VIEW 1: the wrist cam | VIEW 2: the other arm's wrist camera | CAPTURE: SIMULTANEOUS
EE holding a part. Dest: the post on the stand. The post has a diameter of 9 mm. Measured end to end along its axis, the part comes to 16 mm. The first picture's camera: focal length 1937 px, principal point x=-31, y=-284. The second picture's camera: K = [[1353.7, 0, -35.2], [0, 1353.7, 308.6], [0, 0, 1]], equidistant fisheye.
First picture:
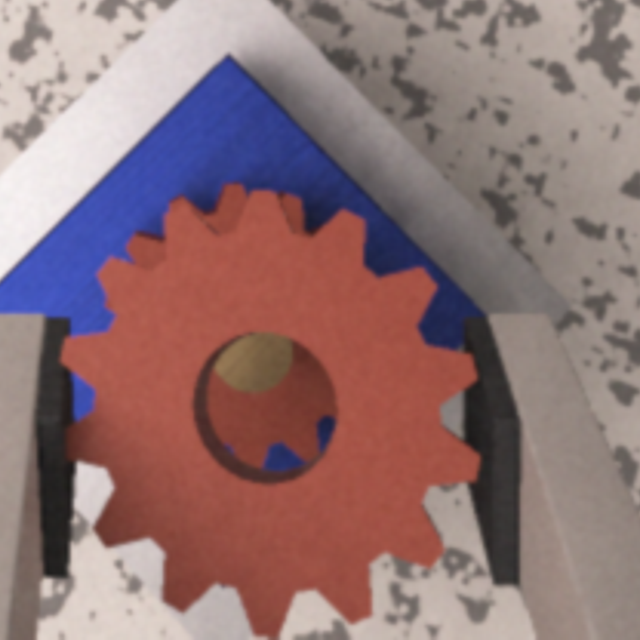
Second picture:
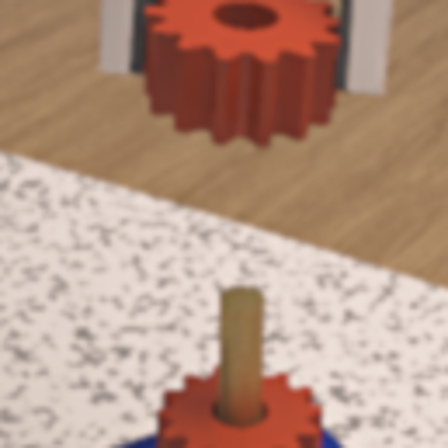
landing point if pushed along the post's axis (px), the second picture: x=240, y=296
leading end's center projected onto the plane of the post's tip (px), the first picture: x=254, y=352
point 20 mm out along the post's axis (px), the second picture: x=242, y=204
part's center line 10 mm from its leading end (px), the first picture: x=268, y=404

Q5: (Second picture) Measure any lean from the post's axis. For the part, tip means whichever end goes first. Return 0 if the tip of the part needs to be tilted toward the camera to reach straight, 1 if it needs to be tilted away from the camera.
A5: 0
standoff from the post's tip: 41.0 mm

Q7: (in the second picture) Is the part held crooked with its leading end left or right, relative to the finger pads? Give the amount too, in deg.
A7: 4.5° left
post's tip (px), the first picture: x=251, y=349
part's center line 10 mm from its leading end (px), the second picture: x=243, y=47
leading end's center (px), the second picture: x=240, y=98
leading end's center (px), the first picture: x=272, y=400
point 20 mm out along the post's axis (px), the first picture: x=259, y=370
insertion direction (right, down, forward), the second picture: [0.10, 0.85, 0.52]

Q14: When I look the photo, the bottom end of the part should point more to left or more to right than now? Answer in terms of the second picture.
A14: right

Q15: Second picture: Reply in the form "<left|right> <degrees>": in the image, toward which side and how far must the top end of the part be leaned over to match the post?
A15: left 3.8
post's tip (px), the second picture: x=241, y=297

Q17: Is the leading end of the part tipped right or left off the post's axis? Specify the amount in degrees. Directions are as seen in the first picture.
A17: 4.9° right

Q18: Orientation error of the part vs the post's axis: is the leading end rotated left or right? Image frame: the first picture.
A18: right
